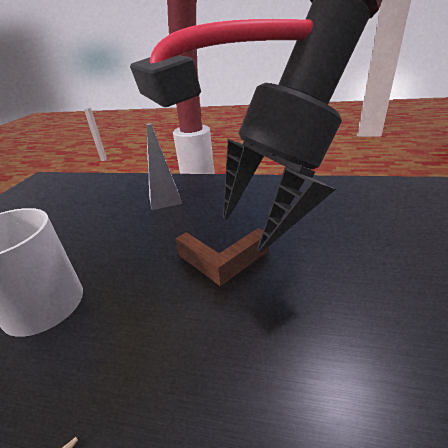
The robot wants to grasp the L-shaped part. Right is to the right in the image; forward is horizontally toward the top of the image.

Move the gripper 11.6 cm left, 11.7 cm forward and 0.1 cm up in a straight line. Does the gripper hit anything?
Yes
